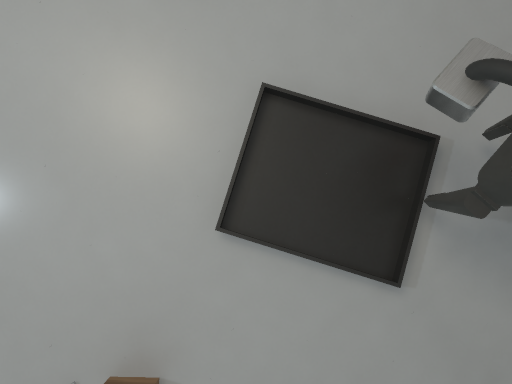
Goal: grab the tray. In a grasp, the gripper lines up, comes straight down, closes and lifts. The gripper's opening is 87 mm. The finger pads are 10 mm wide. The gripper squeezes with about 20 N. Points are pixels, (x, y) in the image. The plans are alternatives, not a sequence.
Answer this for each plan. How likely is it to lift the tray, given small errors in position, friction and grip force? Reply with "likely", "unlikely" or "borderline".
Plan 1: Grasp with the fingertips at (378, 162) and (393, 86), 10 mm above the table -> likely
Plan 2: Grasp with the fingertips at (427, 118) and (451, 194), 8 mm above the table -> unlikely
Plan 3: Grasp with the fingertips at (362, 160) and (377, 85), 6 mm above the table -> likely
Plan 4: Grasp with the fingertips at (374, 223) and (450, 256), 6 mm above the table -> likely
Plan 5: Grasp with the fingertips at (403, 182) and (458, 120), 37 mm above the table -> unlikely
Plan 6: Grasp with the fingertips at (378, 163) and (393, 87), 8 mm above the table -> likely
